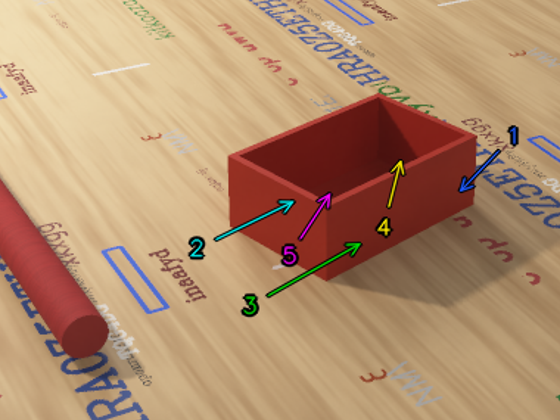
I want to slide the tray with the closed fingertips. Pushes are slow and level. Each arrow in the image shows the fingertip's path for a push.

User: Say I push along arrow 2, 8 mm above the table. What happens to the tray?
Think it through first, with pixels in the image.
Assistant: The push goes from (215, 239) to (292, 202).
In the image, it goes mostly right.
The center of mass is at (354, 188). Projected to the push's height, it's at (353, 202).
The push's line passes above the center of mass.
Pushing right, above the center of mass, turns it clockwise.
Answer: It slides, and turns clockwise by about 15° (seen from above).
